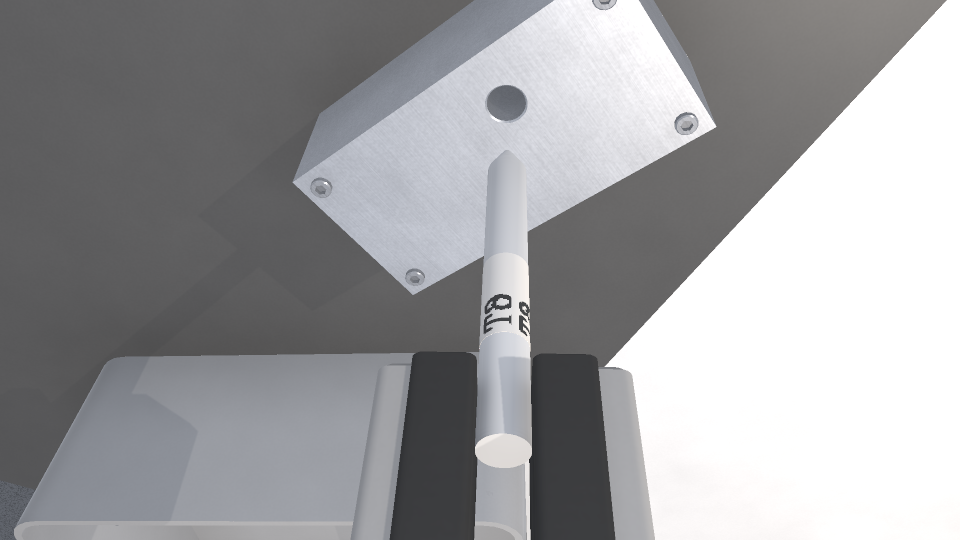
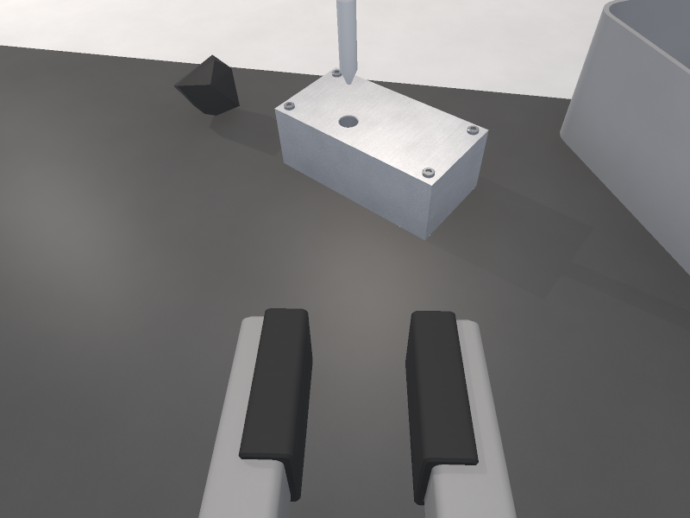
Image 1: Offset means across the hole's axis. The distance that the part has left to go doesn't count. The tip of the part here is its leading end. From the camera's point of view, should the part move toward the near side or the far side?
Toward the near side.
